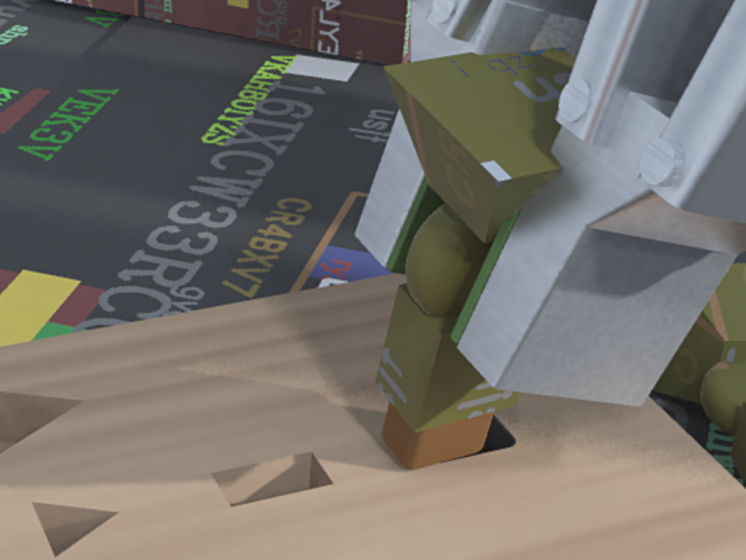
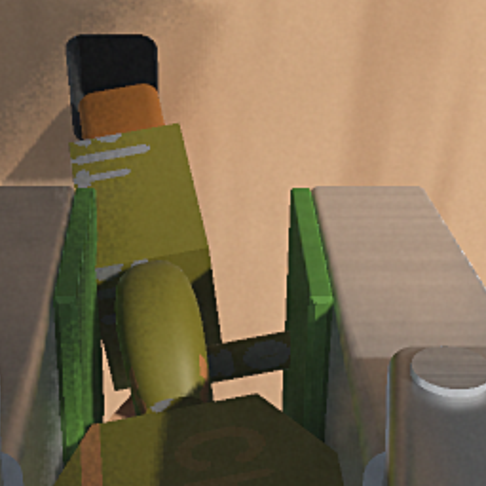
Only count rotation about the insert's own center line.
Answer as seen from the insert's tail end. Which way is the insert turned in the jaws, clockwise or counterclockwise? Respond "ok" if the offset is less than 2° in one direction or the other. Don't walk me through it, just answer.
counterclockwise
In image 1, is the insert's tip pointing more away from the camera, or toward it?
away
